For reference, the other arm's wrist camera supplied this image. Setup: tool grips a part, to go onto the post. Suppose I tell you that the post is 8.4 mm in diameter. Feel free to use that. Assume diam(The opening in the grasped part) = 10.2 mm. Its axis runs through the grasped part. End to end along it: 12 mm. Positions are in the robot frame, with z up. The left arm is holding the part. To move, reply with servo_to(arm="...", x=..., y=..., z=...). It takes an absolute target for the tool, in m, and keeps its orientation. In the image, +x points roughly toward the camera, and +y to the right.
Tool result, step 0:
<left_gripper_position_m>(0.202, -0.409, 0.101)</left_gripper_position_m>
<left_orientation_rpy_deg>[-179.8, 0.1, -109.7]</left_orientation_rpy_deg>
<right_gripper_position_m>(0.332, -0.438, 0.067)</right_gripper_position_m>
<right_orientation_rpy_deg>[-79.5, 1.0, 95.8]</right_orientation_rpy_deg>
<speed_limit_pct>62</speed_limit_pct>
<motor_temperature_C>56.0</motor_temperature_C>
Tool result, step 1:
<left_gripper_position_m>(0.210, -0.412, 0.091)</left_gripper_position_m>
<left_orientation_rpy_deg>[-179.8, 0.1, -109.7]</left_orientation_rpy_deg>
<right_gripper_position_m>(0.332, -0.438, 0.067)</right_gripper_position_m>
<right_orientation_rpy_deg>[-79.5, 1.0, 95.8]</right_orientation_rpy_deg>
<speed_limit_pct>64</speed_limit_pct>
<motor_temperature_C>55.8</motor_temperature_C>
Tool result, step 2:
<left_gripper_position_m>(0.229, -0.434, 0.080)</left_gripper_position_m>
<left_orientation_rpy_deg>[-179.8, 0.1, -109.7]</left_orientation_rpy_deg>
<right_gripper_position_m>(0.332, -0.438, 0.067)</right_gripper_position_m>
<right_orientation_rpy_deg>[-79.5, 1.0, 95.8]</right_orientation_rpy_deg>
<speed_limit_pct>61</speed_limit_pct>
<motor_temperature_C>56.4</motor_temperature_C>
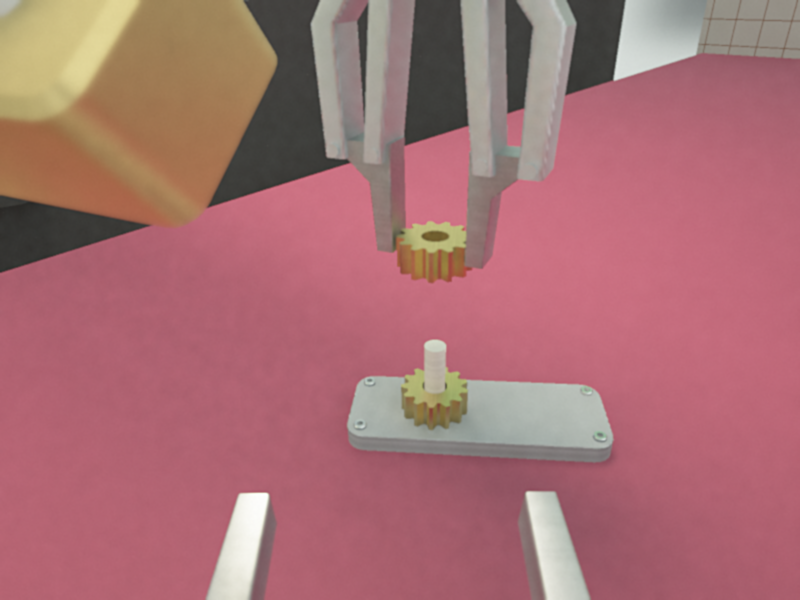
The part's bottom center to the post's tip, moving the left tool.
servo_to(arm="left", x=0.229, y=-0.434, z=0.045)
